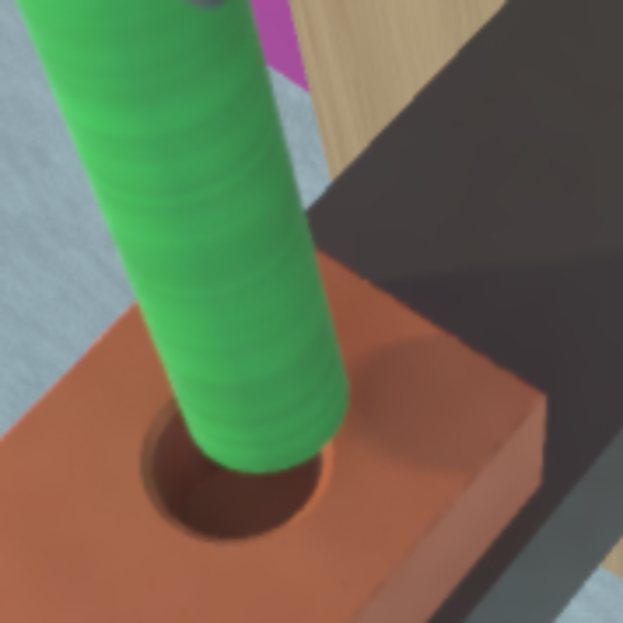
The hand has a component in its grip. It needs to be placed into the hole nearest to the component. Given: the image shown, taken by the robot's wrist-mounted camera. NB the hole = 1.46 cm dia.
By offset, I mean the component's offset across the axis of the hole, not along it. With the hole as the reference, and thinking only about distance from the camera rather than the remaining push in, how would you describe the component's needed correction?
Closer to the camera

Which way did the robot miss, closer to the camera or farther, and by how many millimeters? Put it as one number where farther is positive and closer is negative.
+2.6 mm

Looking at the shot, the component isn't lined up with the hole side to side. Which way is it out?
Right

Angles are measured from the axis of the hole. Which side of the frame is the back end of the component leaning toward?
Left

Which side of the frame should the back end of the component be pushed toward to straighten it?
Right

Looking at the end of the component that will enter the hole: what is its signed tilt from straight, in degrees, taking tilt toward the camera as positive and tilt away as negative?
4°

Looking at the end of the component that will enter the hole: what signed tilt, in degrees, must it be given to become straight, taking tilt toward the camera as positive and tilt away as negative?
-4°
